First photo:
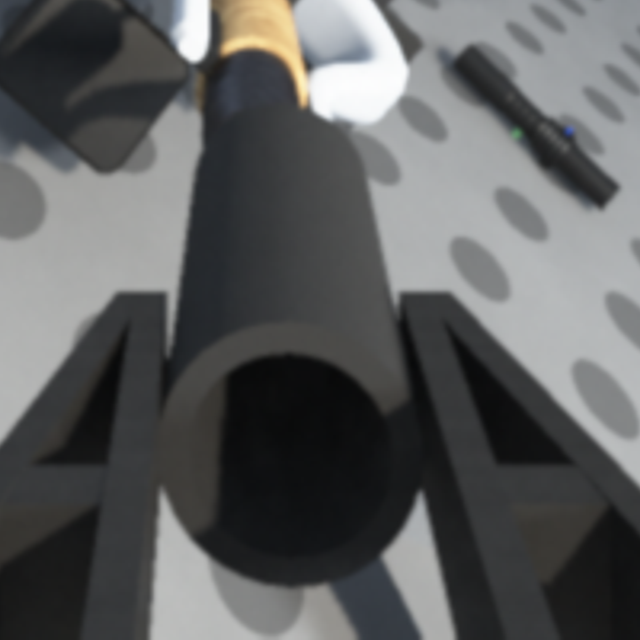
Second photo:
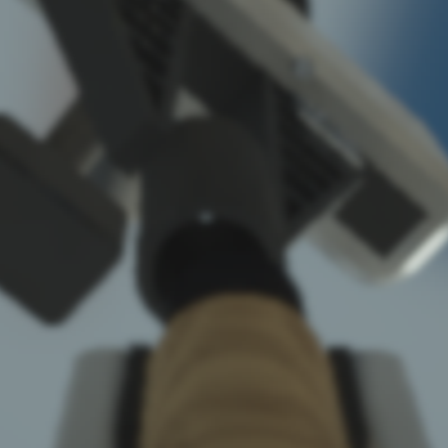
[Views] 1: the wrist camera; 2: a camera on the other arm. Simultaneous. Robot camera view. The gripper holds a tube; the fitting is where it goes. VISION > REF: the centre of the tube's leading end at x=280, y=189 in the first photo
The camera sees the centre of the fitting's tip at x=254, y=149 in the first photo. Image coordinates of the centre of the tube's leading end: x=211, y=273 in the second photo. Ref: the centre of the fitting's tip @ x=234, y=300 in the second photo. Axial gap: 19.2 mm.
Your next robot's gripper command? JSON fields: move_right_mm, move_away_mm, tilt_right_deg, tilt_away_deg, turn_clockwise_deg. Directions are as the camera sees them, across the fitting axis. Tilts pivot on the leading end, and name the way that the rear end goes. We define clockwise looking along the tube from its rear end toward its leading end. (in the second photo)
{"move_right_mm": 2.4, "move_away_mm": -5.5, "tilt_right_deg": 2, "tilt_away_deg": 2, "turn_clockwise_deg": 0}
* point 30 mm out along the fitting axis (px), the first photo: x=265, y=312
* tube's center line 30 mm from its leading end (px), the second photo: x=203, y=181
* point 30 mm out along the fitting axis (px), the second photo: x=228, y=197
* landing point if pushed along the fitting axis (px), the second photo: x=212, y=350
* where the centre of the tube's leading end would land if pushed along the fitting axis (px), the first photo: x=270, y=104
